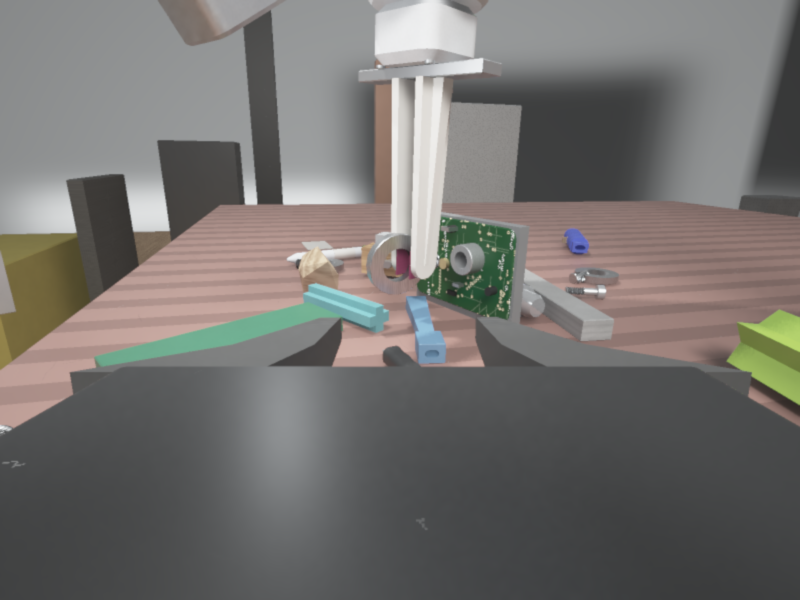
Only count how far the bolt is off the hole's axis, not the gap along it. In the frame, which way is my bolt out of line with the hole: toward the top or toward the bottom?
top

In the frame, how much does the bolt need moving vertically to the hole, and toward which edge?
2.7 mm, toward the bottom edge

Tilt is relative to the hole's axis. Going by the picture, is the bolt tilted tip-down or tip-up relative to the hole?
tip-down

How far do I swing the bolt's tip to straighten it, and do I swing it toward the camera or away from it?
9°, away from the camera

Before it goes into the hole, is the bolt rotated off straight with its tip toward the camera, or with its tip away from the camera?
It's rotated with its tip toward the camera.

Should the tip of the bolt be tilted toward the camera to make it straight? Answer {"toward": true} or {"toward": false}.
{"toward": false}

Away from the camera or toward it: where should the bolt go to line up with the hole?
Toward it
